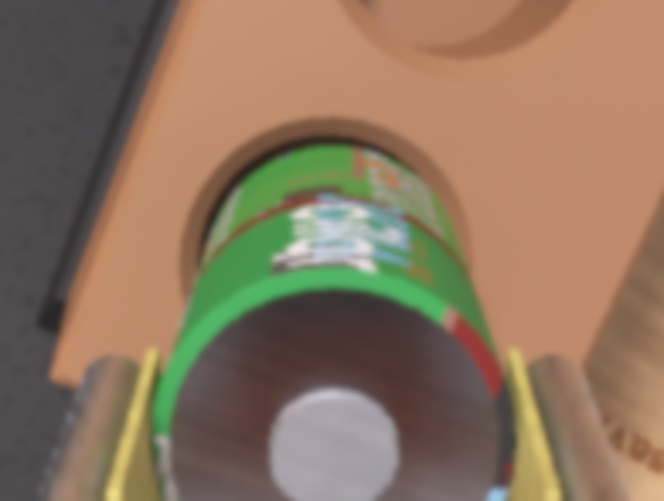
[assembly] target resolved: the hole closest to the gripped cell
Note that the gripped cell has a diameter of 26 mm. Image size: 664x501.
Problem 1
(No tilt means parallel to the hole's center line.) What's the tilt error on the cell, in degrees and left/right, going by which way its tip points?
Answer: 7° right
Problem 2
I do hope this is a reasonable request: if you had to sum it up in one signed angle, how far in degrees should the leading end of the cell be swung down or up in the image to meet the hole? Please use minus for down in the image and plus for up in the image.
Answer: -3°
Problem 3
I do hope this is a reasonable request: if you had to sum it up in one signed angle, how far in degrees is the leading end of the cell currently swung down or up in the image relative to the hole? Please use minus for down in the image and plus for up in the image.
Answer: +3°
